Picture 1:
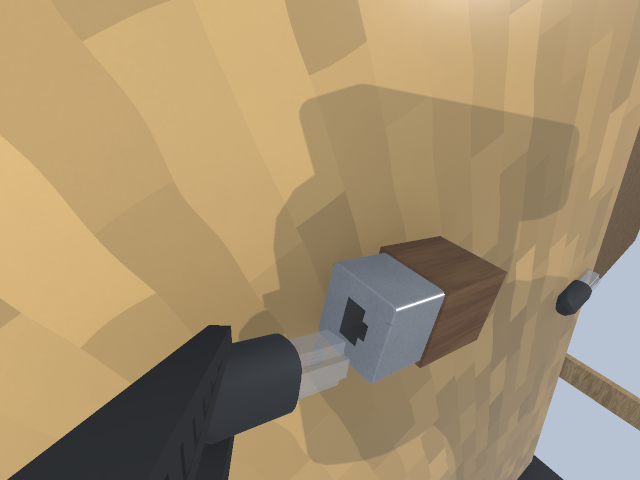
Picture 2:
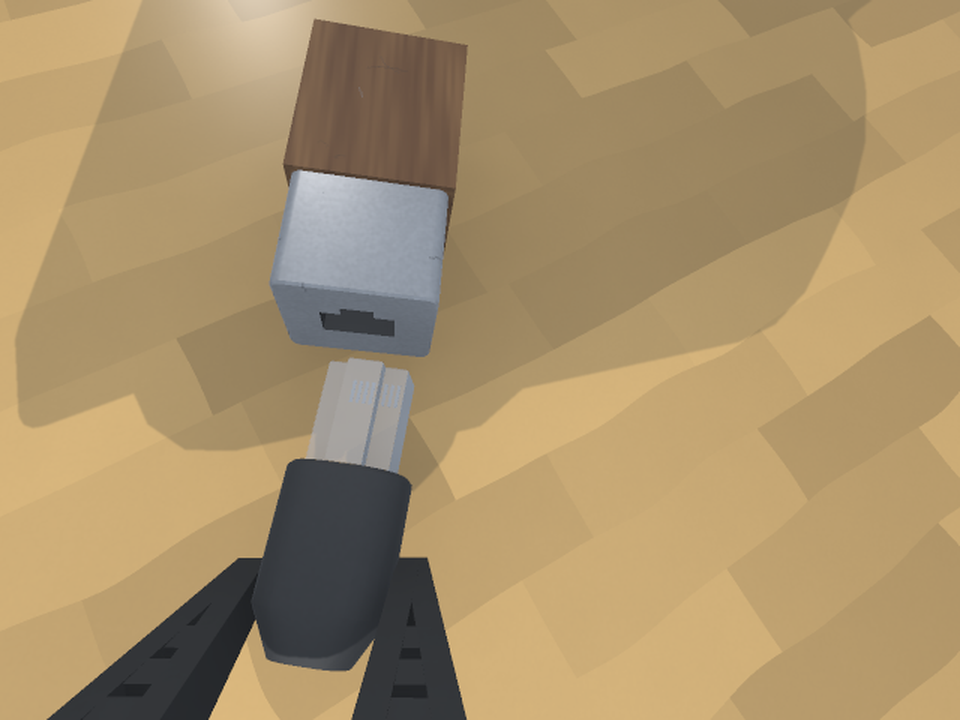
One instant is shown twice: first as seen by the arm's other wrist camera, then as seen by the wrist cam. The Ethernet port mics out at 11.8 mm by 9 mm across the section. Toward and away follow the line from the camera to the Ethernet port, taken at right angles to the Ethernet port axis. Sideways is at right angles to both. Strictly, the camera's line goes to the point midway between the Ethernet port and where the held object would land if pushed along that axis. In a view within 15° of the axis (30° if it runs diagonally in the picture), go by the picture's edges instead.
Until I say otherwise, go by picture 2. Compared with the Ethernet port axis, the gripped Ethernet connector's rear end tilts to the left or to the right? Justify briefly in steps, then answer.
Tip at (373, 372)
30 mm back along its center line: (326, 585)
If it were straight, that would be at (346, 587)
The difference has a component of 19.9 px to the left
At about 7.8 px/mm, that's 19.9 / 7.8 = 2.6 mm
Its rear end leans asin(2.6 / 30) = 5° that way, so its tip points to the right
Answer: left

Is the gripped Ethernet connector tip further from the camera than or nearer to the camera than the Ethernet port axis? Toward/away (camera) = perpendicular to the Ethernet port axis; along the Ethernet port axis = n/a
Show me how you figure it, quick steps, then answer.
Picture 2: tip at (373, 372), Ethernet port at (358, 325)
Picture 1: tip at (333, 356), Ethernet port at (351, 321)
Let g be the gap along the axis, d the offset away from picture 2's camera, and s the offset to the right in picture 2
s ≈ 3.4 mm
In picture 2 it looks 6.7 mm out along the axis: 0.92 g + 0.39 d - 0.01 s = 6.7
In picture 1 it looks 6.6 mm across the axis (down is positive): -0.79 d + 0.62 s = 6.6
Solving: g = 9.7 mm, d = -5.7 mm
Answer: nearer

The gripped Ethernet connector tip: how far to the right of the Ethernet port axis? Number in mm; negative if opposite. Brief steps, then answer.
Tip at (373, 372), Ethernet port at (358, 325)
Gap along the axis ≈ 9.8 mm
Pushed straight in, it lands at (381, 313)
Its miss has a component of 21.4 px to the right
Scale that way ≈ 6.39 px/mm
Offset = 21.4 / 6.39 = 3.3 mm
Answer: 3.3

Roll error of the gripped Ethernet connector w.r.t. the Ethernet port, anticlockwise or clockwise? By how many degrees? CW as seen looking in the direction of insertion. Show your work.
Across its tip, its midline runs from (336, 368) to (411, 377)
Matched to the Ethernet port, that would run from (335, 365) to (412, 379)
So it's rolled about 10° anticlockwise
Answer: 10° anticlockwise
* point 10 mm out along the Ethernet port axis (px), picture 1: (322, 331)
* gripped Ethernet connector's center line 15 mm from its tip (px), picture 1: (283, 372)
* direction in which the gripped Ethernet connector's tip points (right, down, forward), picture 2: [0.14, -0.92, 0.37]
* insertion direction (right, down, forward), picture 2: [0.05, -0.93, 0.36]
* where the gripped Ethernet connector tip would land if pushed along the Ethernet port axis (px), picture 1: (362, 345)

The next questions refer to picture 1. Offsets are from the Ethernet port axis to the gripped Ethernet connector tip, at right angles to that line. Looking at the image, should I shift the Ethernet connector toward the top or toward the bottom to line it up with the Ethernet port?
Shift it toward the top of the image.

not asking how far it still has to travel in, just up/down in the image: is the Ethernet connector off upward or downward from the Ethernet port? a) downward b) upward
a
